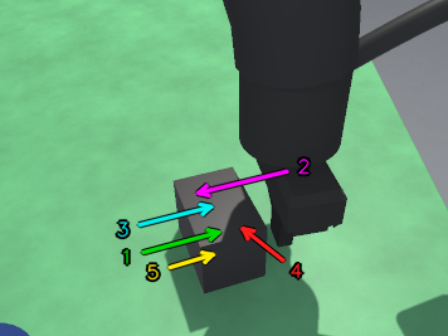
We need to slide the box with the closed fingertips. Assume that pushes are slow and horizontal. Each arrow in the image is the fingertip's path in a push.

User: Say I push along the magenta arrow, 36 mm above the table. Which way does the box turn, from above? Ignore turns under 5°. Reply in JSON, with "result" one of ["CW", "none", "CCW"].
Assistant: {"result": "CCW"}
